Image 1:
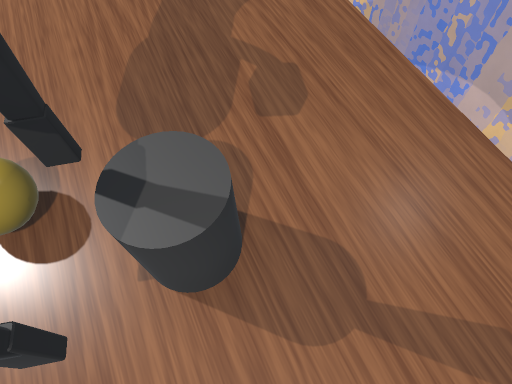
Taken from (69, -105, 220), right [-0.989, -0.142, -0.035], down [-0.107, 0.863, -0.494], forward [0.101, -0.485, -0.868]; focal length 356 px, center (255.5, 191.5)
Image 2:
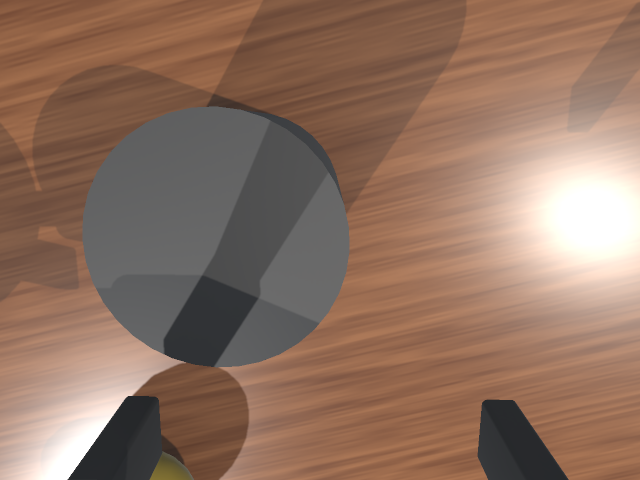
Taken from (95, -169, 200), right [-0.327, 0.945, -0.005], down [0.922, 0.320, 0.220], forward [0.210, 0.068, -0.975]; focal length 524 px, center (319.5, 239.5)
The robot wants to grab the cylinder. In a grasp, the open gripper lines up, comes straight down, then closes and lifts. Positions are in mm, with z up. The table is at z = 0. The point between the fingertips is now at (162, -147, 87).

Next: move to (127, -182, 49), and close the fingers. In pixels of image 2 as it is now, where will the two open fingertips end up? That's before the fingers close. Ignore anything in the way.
(114, 212) and (375, 214)

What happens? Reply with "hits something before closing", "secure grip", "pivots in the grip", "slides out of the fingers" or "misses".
secure grip
